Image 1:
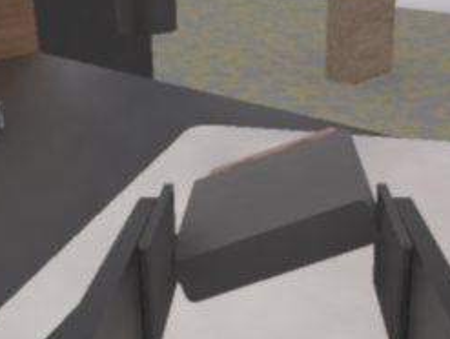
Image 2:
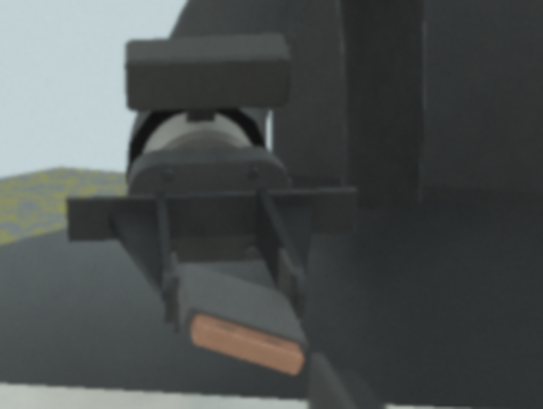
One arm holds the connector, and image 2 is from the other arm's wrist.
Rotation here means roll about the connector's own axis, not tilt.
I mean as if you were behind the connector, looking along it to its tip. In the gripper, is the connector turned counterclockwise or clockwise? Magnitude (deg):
20° counterclockwise
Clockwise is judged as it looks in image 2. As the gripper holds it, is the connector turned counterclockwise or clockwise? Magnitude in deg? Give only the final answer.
20° clockwise
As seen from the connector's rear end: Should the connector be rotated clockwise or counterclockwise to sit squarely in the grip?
Clockwise
